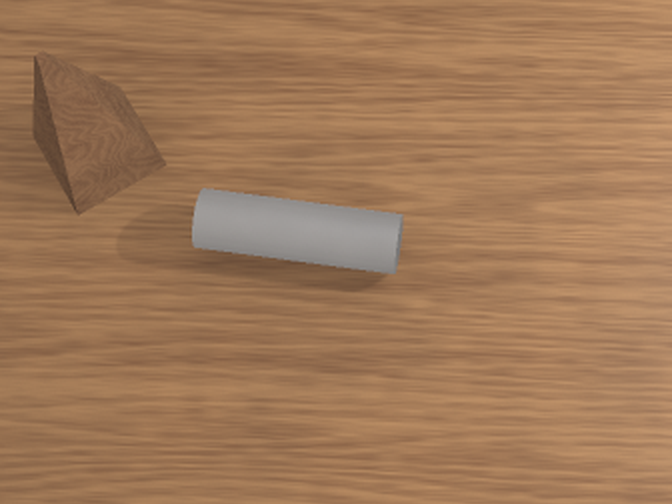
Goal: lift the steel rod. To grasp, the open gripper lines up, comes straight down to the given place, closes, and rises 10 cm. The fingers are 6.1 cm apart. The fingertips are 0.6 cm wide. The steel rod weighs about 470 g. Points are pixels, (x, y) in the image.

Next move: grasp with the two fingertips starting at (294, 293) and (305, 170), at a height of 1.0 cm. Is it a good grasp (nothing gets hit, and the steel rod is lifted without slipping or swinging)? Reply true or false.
true
